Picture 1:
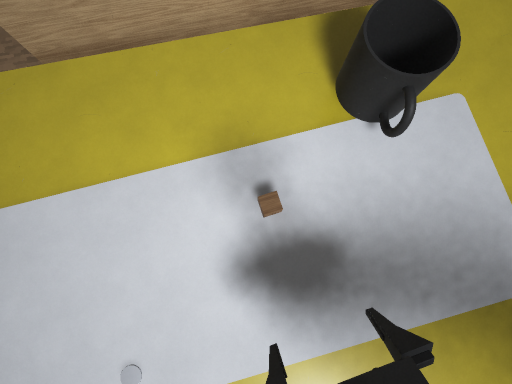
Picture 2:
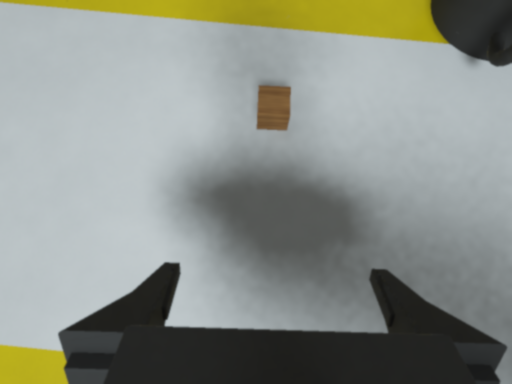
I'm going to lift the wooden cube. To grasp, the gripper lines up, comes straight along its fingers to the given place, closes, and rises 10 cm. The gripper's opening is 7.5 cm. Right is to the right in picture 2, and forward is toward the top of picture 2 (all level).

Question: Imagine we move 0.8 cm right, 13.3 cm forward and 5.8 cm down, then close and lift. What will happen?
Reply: The fingers miss it, and close on air.

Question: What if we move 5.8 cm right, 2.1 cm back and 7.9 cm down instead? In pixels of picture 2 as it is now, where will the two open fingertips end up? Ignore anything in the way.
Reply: (301, 316) and (428, 320)

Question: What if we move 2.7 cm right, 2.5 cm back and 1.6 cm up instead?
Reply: (247, 340) and (470, 346)

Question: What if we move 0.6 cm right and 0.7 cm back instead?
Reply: (194, 285) and (386, 291)

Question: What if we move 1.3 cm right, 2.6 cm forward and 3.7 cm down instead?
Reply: (221, 223) and (367, 228)
